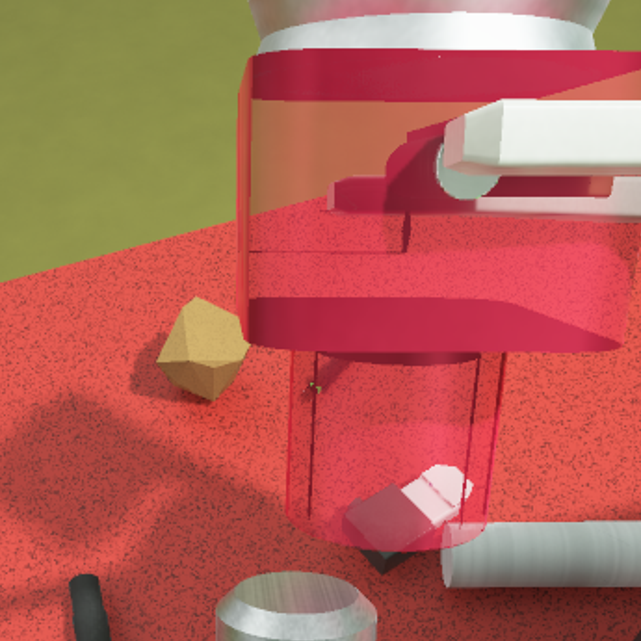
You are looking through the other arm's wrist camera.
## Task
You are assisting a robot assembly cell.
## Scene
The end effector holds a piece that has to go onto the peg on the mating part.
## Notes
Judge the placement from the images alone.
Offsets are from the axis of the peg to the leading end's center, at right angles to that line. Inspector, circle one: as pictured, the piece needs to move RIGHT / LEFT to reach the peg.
Left
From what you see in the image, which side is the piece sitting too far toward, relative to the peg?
The right
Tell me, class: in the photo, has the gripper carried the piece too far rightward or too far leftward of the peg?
It has carried it too far rightward.
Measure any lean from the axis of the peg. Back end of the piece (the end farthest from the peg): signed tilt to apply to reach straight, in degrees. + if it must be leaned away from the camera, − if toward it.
5°
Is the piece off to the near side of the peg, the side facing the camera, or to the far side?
far
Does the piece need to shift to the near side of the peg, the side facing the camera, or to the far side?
near
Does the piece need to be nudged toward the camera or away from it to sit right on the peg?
Toward it
